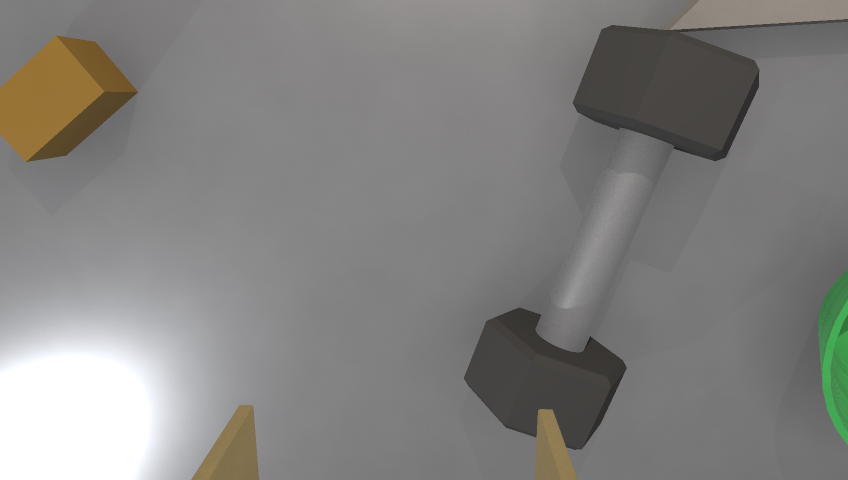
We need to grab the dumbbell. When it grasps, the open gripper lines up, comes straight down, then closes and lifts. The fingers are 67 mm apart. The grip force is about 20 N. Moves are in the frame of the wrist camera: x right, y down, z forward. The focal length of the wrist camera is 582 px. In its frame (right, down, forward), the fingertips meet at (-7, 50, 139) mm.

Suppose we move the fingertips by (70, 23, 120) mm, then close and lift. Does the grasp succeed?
No.
